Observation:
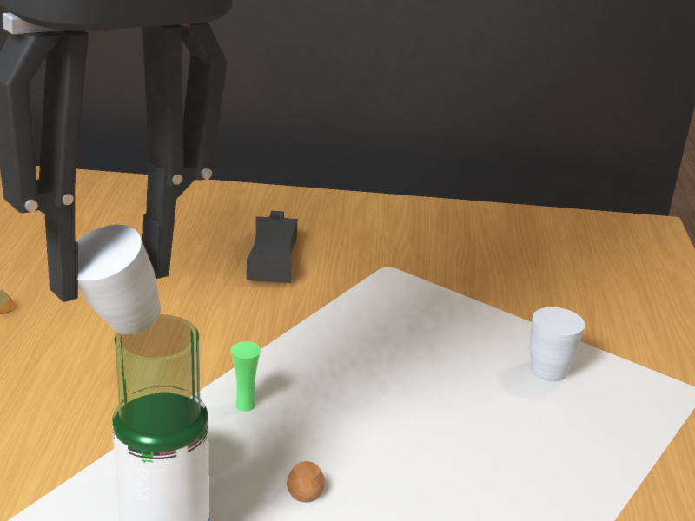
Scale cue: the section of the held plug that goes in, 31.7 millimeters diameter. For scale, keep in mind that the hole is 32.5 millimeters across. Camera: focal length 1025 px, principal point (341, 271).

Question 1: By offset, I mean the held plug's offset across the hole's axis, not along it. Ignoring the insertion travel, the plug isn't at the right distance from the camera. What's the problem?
It's too far from the camera.
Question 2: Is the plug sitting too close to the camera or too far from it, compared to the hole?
Too far
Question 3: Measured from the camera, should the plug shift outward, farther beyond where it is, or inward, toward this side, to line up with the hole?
Inward
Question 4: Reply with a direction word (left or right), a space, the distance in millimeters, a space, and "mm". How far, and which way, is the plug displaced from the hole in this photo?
left 9.1 mm
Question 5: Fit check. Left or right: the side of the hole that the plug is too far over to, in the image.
Left
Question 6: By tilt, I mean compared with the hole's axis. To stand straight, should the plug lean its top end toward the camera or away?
away
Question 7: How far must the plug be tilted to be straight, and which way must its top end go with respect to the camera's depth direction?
11.6 degrees, top end away from the camera
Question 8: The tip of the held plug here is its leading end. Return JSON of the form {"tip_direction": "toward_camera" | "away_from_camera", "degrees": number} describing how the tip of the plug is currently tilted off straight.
{"tip_direction": "away_from_camera", "degrees": 11.6}
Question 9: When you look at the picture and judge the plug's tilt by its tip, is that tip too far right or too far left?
The tip is too far right.
